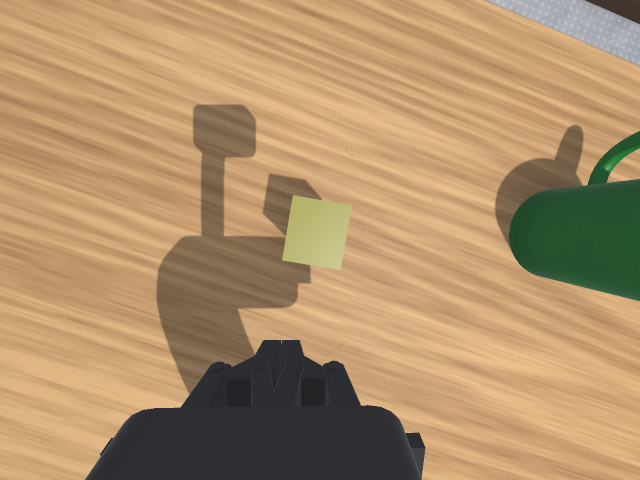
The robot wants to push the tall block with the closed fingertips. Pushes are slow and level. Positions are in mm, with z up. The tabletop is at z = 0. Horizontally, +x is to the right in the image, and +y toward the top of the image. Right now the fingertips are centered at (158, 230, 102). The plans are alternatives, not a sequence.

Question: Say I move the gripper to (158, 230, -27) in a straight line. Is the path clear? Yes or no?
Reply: No

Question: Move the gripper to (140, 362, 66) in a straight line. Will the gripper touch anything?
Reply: Yes.

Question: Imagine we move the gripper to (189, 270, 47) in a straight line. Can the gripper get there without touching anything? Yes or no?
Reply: No
